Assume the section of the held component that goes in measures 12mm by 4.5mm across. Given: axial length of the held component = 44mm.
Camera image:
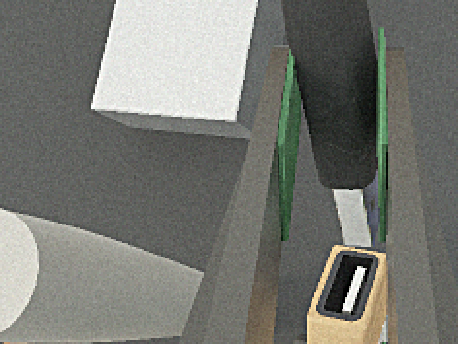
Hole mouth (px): (348, 283)
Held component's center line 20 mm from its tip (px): (347, 114)
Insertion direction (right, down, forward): [0.00, 0.87, 0.49]
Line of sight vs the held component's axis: 49.4°
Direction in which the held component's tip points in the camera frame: [0.16, 0.86, 0.48]
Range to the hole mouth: 15.6 cm
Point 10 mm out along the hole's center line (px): (348, 235)
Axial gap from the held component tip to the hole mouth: 11 mm
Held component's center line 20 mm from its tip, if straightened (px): (368, 113)
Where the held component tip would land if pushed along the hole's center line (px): (367, 274)
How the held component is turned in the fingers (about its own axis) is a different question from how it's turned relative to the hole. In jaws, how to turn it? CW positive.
-14.1°
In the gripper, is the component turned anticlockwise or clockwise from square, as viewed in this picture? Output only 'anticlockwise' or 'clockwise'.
clockwise
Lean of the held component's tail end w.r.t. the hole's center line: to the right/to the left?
Left
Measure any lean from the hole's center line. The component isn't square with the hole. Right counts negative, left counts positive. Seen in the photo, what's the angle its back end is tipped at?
9.0°
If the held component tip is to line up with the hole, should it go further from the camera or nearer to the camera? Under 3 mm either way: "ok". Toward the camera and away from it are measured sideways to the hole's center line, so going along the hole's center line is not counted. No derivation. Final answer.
ok
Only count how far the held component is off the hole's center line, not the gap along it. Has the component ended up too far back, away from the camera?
Yes
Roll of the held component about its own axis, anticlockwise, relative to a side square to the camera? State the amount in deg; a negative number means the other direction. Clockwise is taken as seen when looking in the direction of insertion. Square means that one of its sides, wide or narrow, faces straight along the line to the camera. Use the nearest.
-21.5
